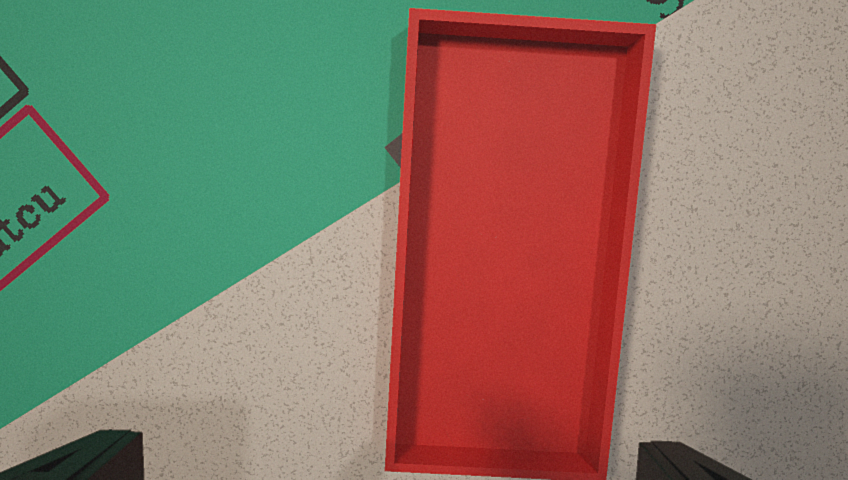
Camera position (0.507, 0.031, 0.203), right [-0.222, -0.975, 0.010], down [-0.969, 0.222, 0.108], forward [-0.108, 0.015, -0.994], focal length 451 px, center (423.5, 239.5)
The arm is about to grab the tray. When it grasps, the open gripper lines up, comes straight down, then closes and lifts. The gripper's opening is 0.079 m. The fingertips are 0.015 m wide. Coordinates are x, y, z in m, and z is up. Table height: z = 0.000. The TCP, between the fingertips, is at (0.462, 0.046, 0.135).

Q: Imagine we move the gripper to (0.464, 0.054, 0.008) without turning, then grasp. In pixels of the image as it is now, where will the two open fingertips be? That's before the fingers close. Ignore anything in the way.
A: (302, 294) and (481, 298)

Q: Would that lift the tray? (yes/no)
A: yes

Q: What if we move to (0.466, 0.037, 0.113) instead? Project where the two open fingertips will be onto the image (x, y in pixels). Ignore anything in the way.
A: (247, 383) and (626, 392)
